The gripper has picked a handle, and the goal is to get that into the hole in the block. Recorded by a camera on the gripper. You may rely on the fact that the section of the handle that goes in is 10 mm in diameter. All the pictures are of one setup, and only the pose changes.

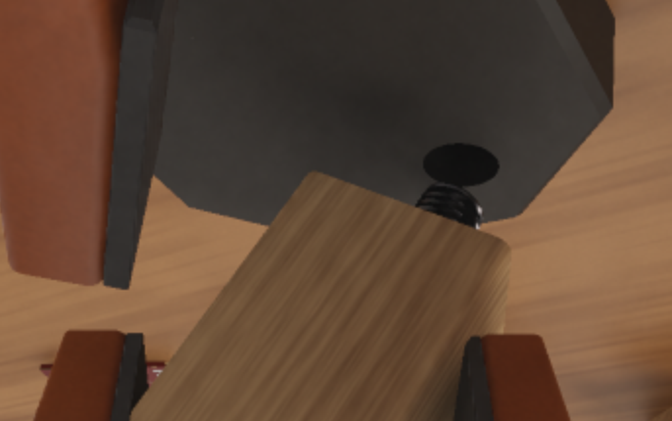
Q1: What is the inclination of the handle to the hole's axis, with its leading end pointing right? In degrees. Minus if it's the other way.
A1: 22
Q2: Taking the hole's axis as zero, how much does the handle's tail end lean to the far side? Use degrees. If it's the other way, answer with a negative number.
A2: -11
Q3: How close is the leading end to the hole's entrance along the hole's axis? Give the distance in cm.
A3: 0.39 cm

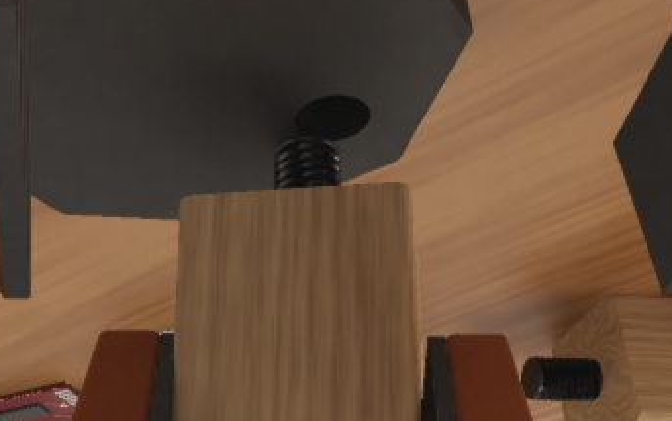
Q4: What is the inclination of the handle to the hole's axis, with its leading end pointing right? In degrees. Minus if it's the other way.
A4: 6
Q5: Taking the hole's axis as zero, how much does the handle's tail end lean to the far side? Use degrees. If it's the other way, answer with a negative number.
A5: -1
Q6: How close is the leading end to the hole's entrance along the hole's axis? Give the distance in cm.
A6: 0.16 cm

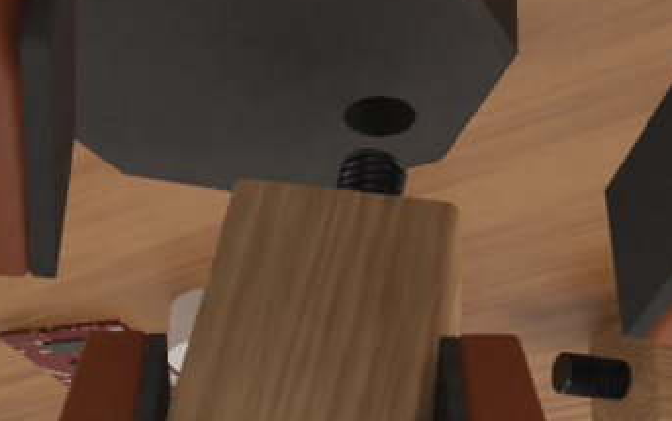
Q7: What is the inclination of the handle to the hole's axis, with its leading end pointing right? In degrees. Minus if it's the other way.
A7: 10
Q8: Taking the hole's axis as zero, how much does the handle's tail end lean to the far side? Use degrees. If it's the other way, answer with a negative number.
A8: -7
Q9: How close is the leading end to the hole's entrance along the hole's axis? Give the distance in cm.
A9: 0.97 cm

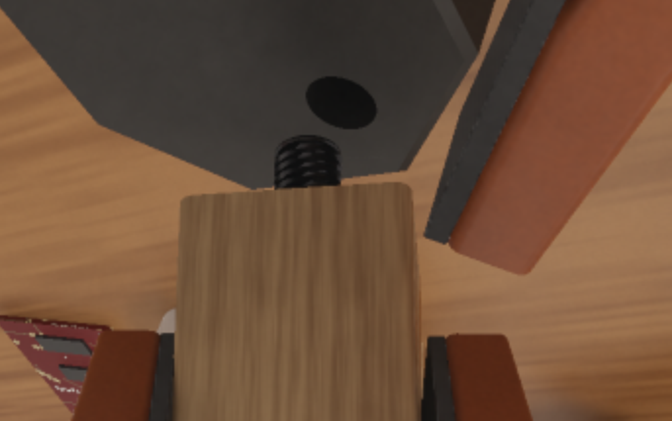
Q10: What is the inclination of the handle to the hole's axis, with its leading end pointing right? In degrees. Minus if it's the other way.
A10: -17
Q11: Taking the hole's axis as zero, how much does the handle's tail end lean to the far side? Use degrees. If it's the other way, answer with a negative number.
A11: 2
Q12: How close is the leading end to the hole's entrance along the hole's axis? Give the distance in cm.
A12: 1.06 cm

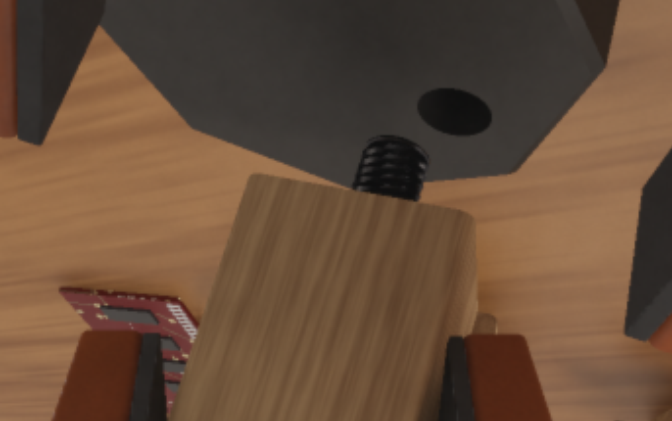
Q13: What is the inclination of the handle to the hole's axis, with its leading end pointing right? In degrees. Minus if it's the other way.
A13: 1
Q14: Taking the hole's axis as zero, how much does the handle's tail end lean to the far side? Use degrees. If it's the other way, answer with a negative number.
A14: 3
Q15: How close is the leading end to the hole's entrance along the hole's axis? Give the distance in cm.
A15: 0.89 cm

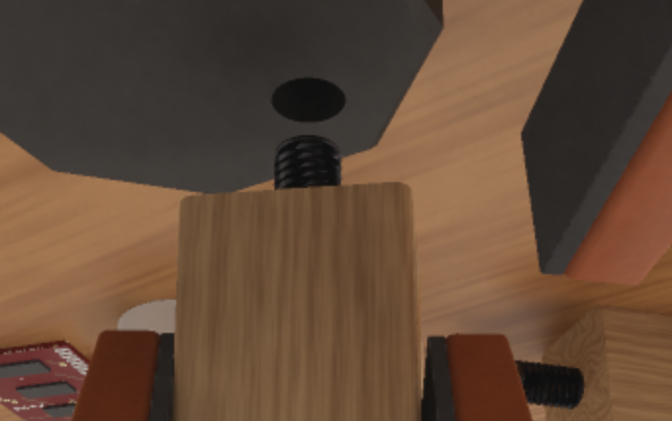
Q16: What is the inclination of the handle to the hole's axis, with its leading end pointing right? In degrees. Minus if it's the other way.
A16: 0
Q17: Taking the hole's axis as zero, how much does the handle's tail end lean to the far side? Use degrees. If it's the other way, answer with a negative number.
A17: 0
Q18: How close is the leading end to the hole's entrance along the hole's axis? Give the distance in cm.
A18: 0.92 cm

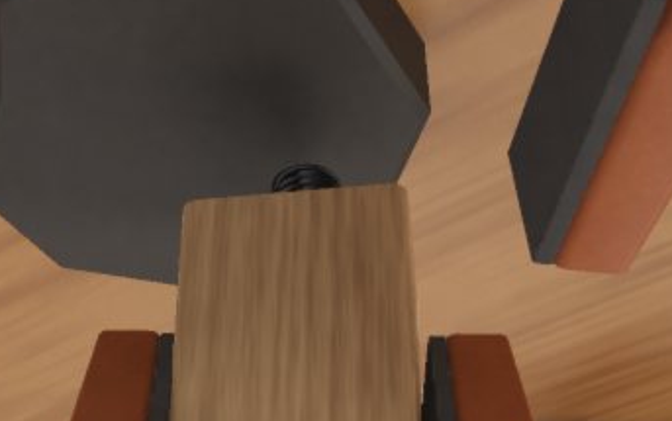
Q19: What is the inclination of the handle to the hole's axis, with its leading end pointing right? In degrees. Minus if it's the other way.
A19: 1
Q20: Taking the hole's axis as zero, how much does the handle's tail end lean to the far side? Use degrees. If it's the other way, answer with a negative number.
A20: -1
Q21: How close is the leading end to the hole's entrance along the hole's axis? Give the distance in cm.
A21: 0.59 cm
